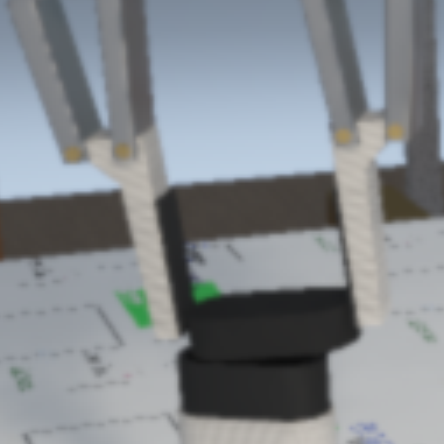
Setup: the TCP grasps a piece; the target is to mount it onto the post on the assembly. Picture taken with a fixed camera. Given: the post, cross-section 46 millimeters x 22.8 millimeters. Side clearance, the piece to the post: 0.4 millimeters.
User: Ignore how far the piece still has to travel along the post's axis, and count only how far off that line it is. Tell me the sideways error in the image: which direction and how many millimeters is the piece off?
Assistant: Right, 8 mm
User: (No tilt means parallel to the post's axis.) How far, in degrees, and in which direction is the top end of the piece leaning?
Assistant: 5° to the left
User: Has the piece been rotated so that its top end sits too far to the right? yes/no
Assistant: no
